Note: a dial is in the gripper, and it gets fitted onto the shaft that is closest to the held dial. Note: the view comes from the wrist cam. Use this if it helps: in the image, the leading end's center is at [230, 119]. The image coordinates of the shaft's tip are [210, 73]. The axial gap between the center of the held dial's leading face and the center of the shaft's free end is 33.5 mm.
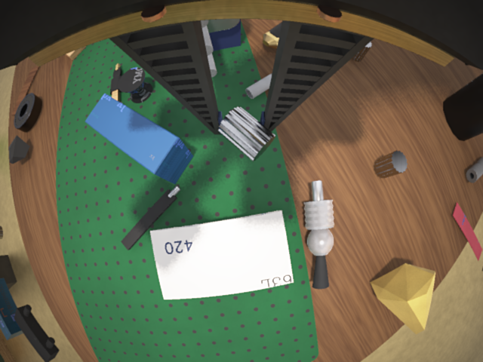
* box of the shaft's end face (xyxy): [203, 69, 216, 77]
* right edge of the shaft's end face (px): [216, 71]
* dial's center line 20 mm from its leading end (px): [259, 144]
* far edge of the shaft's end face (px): [211, 77]
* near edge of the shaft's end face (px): [209, 69]
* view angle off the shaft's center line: 51 degrees
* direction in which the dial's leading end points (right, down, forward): [-0.74, -0.67, 0.11]
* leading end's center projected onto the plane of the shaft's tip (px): [217, 71]
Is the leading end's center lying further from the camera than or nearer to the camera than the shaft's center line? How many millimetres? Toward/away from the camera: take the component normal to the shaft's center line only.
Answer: nearer, 0.5 mm
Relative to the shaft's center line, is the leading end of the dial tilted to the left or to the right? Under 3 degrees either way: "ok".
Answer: left
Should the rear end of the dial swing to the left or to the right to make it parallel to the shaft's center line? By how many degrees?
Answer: left, 33 degrees
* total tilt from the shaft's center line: 33 degrees
